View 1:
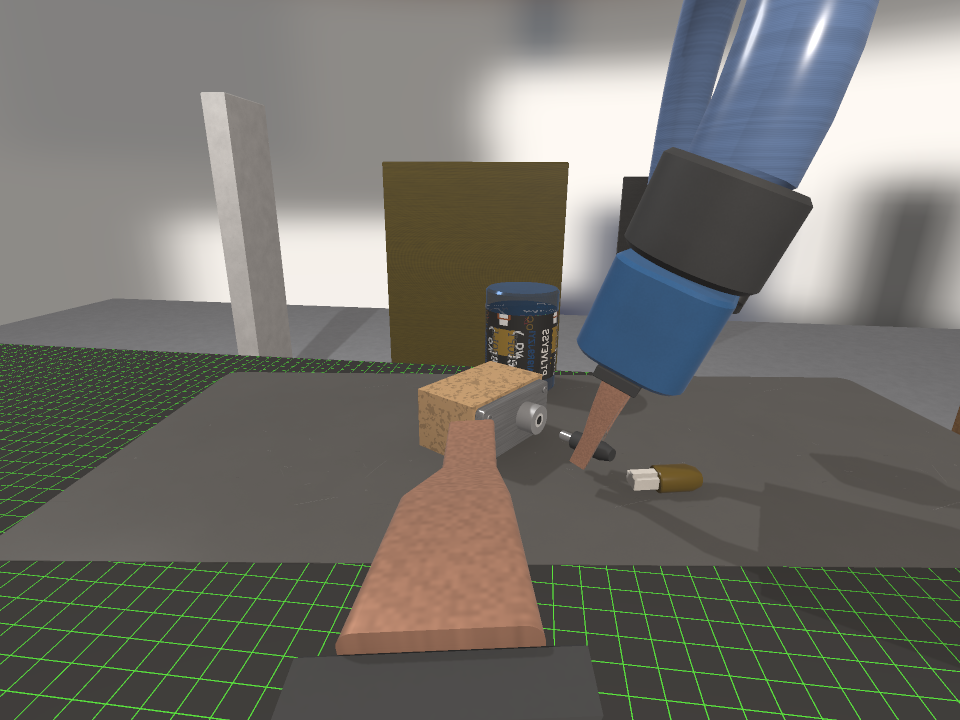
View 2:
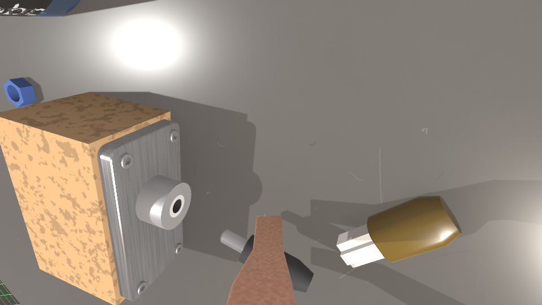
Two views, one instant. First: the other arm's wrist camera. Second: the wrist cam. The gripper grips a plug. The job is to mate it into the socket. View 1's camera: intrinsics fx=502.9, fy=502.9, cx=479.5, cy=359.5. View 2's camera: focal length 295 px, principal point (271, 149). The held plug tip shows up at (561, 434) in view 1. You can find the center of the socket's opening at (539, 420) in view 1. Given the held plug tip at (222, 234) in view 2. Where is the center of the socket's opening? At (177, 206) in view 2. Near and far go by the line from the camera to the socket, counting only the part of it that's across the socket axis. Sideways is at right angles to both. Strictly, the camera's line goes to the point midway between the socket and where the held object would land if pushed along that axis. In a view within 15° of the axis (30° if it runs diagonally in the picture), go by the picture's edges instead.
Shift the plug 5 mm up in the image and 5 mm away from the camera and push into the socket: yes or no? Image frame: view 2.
No. That move goes the wrong way. Tilt the plug's tail end 9° up in the image and 6° toward the camera, pivoting on its tip. Move the plug 5 mm up in the image and 5 mm toward the camera. Then slide it straight in.
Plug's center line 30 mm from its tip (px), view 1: (600, 450)
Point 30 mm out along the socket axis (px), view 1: (579, 433)
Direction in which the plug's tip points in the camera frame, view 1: [-0.65, -0.21, 0.73]
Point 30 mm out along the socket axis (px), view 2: (243, 228)
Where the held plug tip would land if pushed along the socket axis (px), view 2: (178, 219)
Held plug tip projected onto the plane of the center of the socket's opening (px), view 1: (533, 424)
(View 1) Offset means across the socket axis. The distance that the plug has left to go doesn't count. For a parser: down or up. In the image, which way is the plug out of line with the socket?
down
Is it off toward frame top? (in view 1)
No
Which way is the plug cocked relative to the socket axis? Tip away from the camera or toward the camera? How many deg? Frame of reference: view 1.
Away, 10°
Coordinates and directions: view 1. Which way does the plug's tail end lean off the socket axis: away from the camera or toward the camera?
Toward
